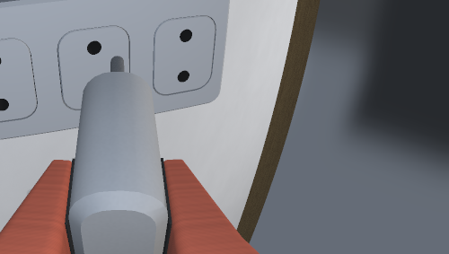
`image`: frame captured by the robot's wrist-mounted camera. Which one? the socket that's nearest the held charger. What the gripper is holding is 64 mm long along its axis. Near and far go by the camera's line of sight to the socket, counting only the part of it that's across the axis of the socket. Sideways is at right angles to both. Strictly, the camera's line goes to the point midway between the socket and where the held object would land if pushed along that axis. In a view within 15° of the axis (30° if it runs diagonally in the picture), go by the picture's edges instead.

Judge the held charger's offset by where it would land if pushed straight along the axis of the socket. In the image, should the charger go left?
Yes
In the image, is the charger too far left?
No
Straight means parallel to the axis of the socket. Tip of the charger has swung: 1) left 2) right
2
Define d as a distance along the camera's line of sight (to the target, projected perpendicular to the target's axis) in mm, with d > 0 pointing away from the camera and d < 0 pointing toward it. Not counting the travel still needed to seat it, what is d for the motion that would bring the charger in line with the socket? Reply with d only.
2.1
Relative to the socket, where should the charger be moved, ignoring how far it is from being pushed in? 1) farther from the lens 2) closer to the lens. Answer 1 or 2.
1
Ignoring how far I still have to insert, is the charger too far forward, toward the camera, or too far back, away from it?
It's too far forward.
